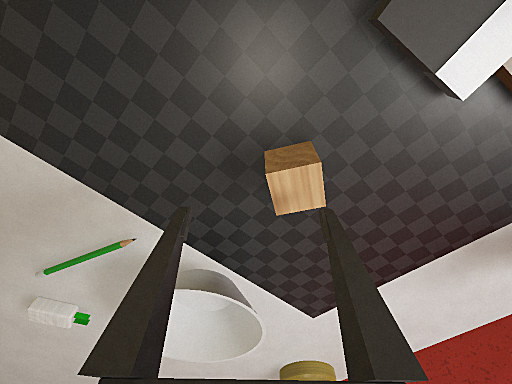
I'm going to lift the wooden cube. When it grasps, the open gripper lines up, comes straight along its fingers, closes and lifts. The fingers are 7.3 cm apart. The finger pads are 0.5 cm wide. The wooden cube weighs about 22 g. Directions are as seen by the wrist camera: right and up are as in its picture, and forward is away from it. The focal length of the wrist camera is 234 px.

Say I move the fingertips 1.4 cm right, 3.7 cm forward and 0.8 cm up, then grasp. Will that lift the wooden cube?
No
